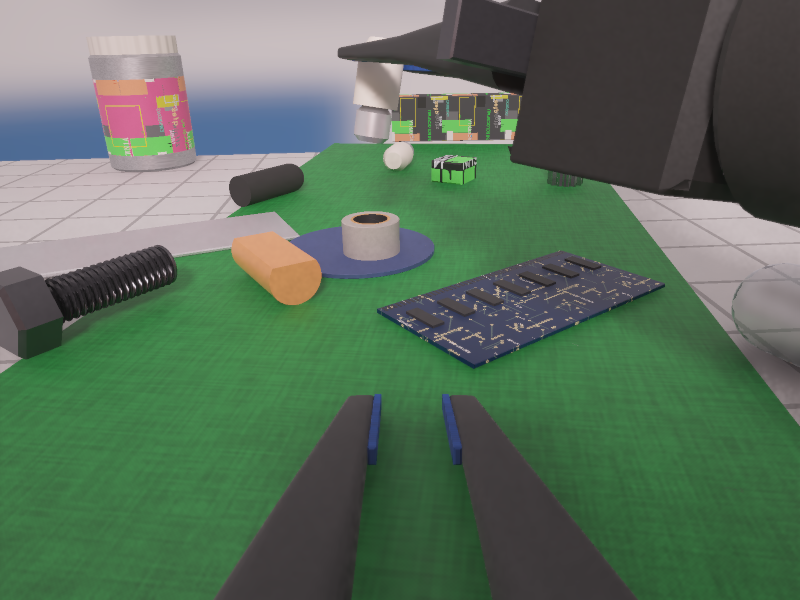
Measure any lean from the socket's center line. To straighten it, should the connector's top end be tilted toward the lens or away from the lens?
Toward the lens, 6 degrees.
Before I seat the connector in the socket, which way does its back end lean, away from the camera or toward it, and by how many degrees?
Away from the camera, by 6 degrees.
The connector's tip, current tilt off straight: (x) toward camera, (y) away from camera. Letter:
x
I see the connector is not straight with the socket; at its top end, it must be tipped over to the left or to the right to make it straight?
It must be tipped to the left.
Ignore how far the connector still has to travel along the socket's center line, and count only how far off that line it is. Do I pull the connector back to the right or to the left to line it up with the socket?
left
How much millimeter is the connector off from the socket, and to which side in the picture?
1 mm to the right
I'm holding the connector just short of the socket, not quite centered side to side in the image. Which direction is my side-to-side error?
Rightward.
